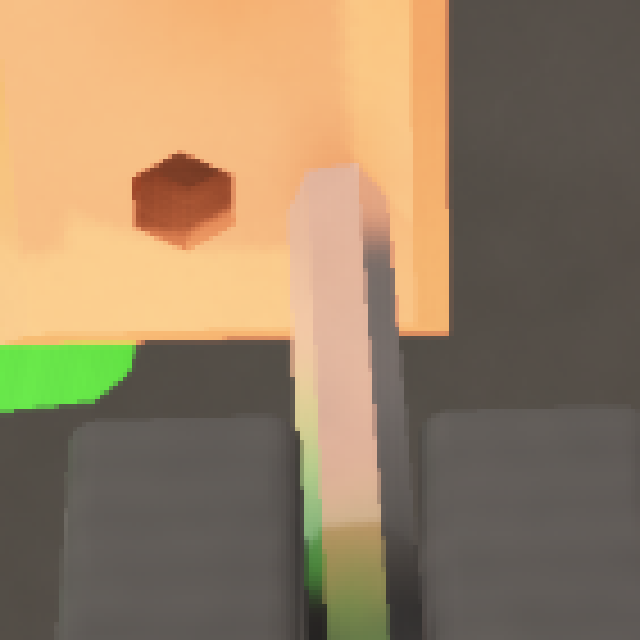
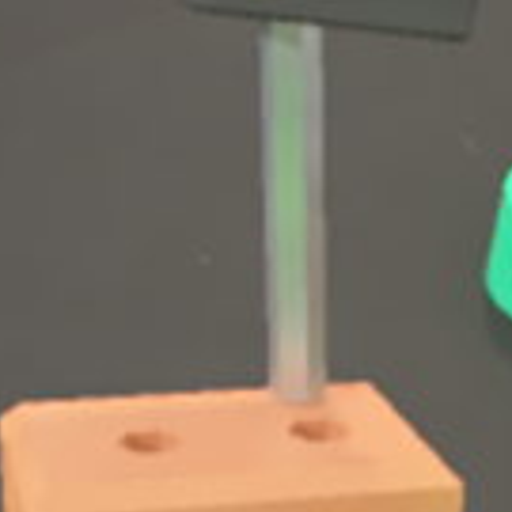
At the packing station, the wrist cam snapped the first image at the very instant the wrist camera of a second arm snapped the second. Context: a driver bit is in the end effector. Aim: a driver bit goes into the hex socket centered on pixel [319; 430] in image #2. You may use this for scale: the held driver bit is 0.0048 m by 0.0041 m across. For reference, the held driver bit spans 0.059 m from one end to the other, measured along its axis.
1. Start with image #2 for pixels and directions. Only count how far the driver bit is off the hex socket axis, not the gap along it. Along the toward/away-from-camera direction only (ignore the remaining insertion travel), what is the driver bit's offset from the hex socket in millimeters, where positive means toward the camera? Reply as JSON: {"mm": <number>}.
{"mm": -7.1}
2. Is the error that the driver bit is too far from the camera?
Yes
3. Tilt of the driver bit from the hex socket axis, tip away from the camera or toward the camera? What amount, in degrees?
0°
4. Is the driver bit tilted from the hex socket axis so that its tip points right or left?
right
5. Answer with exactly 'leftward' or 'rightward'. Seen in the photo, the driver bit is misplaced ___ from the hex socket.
leftward
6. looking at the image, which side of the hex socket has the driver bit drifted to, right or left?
left
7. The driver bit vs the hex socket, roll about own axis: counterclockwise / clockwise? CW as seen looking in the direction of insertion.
clockwise
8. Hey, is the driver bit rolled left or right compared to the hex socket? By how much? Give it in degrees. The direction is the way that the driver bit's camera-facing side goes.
left, 23°
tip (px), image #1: x=337, y=202
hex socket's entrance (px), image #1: x=183, y=201
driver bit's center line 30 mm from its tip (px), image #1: x=359, y=568
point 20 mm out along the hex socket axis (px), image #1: x=173, y=448
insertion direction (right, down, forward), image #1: [-0.02, -0.63, 0.77]
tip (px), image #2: x=297, y=398
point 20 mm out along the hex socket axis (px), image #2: x=327, y=183
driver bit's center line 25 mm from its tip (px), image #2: x=291, y=97
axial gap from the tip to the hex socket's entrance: 0.2 mm
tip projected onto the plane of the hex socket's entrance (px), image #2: x=297, y=401
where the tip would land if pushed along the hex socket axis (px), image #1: x=337, y=199
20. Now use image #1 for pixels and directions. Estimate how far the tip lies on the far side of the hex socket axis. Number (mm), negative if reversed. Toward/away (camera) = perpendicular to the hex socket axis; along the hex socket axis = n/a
-0.3
